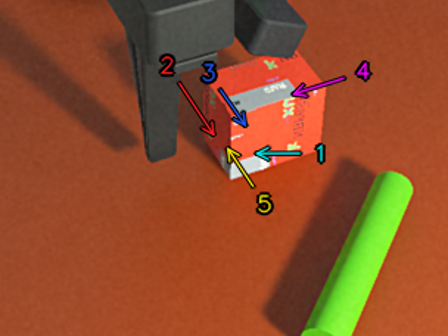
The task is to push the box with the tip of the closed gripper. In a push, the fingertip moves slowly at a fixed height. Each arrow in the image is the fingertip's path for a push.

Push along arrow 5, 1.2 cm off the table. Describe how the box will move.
It slides, and turns clockwise by about 25° (seen from above).
